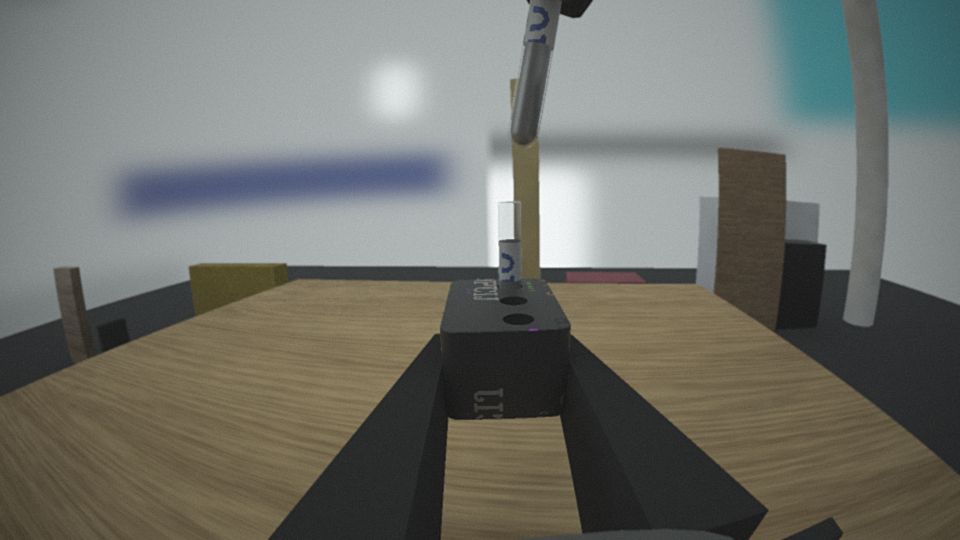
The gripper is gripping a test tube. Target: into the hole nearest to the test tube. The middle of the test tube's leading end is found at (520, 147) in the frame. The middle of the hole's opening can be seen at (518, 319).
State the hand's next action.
Swing the test tube's back end 11° left and 3° away from the camera, pivoting on its tip. Move the test tube 0.9 mm left and 1.1 mm away from the camera. Then slide it straight in.
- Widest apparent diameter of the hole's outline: 32 px
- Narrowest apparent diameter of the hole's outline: 12 px
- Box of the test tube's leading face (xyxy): [513, 146, 527, 148]
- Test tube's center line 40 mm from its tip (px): (544, 8)
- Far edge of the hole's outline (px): (518, 313)
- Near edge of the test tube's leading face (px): (520, 147)
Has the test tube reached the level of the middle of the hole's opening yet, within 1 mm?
No
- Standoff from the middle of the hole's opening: 48.6 mm
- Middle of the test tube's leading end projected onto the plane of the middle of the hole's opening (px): (521, 320)
